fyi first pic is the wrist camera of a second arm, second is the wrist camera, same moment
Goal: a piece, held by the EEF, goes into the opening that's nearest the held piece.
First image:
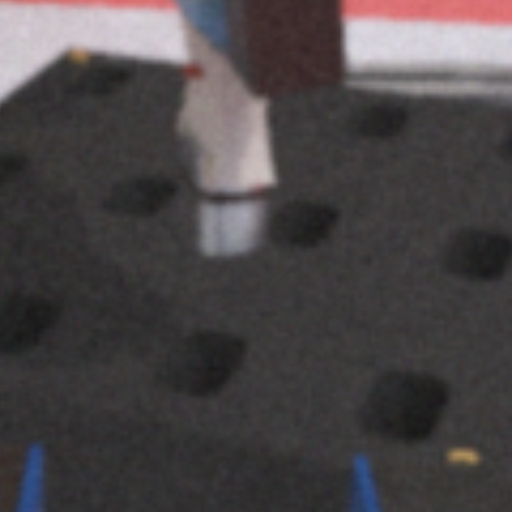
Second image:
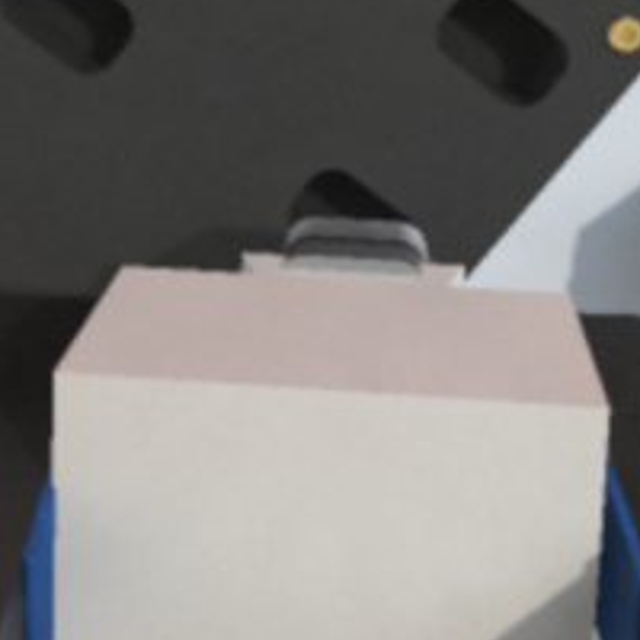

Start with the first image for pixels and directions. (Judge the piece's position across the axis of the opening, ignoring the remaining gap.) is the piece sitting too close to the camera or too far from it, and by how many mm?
too far from the camera, 1.4 mm
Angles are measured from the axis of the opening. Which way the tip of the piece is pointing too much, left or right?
It points too much to the left.
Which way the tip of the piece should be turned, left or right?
It should be turned to the right.
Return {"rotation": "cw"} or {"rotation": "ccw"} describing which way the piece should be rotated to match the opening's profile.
{"rotation": "cw"}
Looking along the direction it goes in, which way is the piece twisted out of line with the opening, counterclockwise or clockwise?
It's twisted 36° counterclockwise out of line.
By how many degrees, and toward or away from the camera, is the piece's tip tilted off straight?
5 degrees, toward the camera.
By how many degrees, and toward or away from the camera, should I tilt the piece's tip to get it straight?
5 degrees, away from the camera.
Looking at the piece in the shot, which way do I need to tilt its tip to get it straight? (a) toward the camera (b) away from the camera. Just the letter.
b
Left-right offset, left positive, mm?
-3.5 mm
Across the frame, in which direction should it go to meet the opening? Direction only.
left
